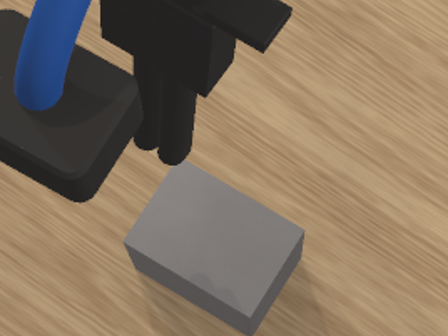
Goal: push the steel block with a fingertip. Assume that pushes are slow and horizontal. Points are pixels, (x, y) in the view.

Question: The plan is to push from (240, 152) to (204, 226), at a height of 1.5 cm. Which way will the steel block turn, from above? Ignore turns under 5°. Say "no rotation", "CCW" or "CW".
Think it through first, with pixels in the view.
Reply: In the view, it goes mostly down.
The center of mass is at (216, 250). Projected to the push's height, it's at (217, 256).
The push's line passes left of the center of mass.
Pushing down, left of the center of mass, turns it counterclockwise.
Answer: CCW
